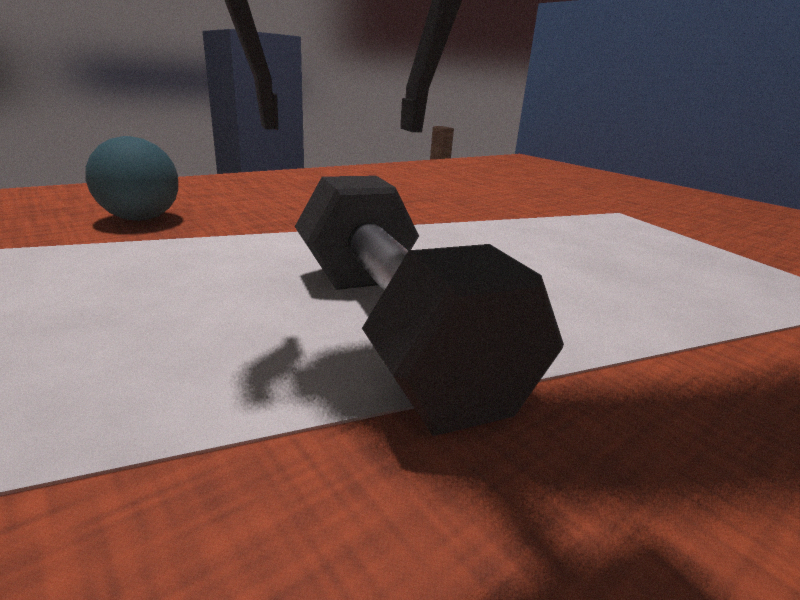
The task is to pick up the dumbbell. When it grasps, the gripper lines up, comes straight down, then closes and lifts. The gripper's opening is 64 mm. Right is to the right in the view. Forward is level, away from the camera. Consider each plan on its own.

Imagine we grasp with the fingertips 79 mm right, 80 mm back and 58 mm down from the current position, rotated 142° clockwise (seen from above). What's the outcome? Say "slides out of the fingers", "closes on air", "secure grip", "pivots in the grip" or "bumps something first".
slides out of the fingers

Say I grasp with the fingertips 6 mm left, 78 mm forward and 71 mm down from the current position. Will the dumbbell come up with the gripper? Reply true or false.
false

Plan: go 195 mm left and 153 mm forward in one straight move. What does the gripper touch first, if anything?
Nothing

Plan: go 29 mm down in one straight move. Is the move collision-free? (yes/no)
yes
